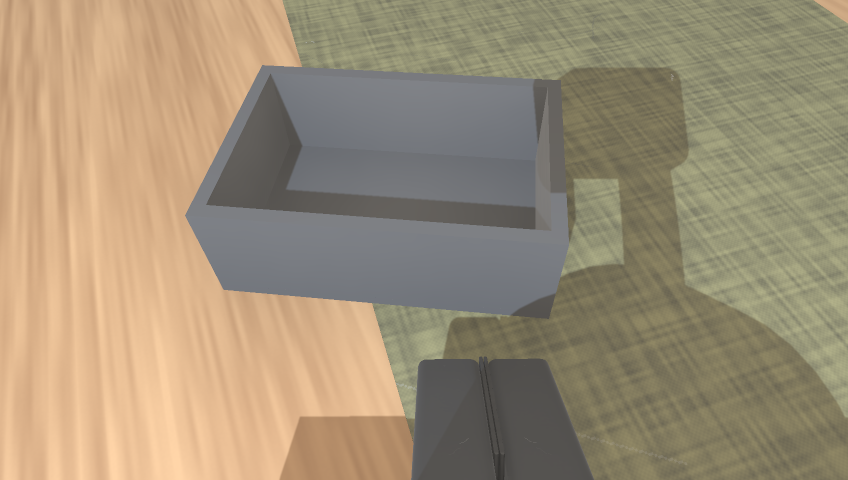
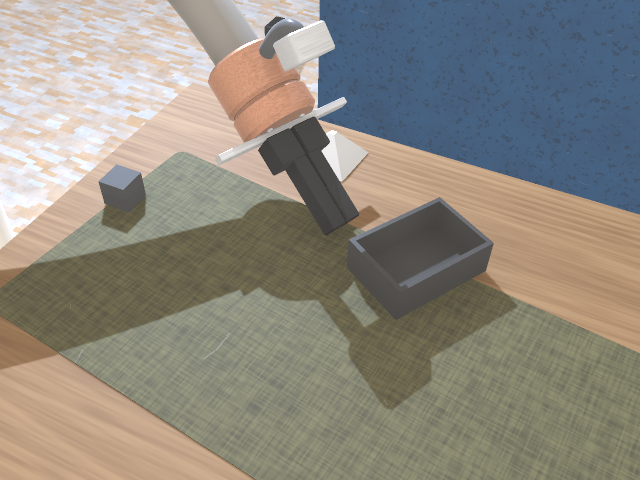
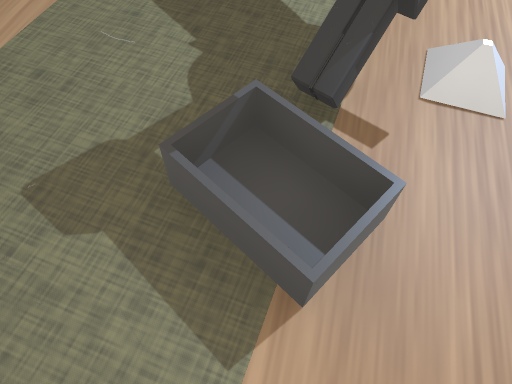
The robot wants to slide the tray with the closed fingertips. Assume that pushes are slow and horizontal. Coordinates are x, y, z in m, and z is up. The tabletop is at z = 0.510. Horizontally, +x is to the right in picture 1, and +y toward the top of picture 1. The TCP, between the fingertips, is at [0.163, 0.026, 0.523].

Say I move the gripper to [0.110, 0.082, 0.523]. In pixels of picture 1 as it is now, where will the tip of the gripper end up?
[288, 220]

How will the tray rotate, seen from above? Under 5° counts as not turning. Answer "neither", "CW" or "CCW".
CW

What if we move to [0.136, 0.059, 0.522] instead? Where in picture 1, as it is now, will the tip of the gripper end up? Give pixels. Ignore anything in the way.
[374, 289]

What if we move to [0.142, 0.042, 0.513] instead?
[397, 362]

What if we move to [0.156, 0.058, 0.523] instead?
[448, 286]
